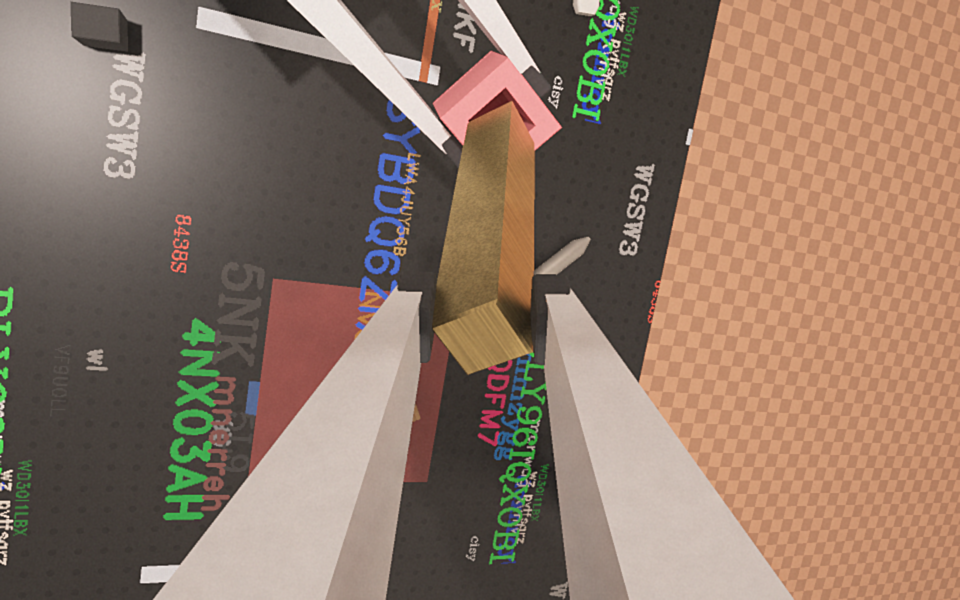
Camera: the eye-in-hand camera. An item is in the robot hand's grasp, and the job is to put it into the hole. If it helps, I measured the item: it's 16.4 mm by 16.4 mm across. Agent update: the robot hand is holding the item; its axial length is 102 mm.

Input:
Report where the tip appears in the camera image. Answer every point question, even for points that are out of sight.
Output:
(501, 132)

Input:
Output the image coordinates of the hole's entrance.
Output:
(502, 123)

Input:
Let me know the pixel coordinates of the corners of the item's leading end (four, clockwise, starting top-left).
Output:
(470, 123), (511, 102), (531, 141), (492, 160)

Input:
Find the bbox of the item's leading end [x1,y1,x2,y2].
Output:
[470, 102, 531, 160]

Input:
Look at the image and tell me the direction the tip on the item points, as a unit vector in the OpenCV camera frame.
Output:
[0.07, -0.63, 0.77]

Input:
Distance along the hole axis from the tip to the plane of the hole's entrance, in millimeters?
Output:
Unclear from nearly end-on: roughly 4 to 29 mm. A look from the side would help.

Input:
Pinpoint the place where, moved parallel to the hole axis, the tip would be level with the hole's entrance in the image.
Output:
(496, 127)

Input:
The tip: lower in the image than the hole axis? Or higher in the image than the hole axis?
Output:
lower

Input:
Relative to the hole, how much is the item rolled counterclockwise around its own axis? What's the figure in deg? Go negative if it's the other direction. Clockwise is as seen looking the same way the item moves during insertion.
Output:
-10

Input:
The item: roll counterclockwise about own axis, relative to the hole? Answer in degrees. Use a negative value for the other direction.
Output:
-10

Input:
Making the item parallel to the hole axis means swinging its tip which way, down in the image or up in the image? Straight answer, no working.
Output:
down

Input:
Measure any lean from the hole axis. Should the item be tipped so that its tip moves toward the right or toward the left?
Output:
Its tip should move toward the left.

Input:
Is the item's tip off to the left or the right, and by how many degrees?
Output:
The right, 11°

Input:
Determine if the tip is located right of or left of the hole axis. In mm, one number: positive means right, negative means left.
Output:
-1.9

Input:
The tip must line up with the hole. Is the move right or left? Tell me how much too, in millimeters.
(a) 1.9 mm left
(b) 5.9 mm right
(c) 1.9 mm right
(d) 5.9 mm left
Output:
c

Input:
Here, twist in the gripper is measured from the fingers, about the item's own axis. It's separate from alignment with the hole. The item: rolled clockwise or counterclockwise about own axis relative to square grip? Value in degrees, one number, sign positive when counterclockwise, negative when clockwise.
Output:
30

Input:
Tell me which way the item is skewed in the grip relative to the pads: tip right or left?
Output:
right
